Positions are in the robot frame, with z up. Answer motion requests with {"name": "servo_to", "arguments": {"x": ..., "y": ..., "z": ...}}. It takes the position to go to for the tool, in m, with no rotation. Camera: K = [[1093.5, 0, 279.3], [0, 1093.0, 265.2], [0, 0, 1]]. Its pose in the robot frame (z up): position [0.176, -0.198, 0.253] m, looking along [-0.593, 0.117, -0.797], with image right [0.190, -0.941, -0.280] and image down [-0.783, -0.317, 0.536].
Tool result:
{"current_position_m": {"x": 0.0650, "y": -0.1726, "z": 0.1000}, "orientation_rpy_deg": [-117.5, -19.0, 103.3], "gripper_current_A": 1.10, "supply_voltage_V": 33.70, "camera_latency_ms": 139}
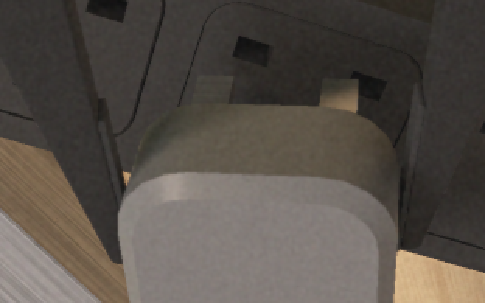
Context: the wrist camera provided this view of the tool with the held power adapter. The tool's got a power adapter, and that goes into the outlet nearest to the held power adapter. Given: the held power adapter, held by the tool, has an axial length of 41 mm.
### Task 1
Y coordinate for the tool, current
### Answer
-0.1726
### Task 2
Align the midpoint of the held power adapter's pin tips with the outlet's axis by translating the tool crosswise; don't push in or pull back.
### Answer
{"name": "servo_to", "arguments": {"x": 0.0649, "y": -0.1750, "z": 0.0993}}
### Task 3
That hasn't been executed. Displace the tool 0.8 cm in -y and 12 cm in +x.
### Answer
{"name": "servo_to", "arguments": {"x": 0.1850, "y": -0.1806, "z": 0.1000}}
